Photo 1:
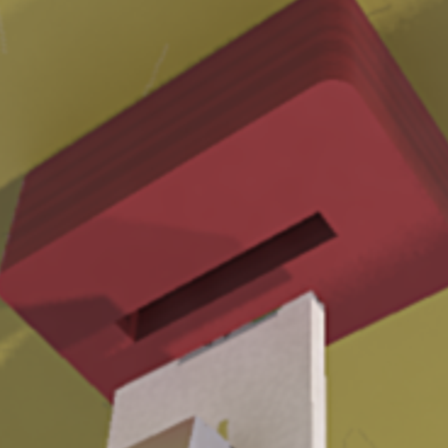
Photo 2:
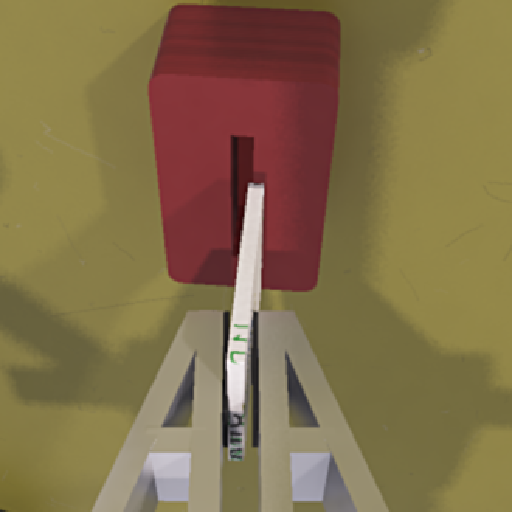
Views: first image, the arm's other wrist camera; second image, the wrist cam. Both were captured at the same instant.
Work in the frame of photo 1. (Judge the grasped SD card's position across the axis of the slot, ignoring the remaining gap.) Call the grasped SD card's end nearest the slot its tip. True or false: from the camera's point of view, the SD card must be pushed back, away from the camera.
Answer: False
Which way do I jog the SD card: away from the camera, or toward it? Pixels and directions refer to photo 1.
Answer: toward
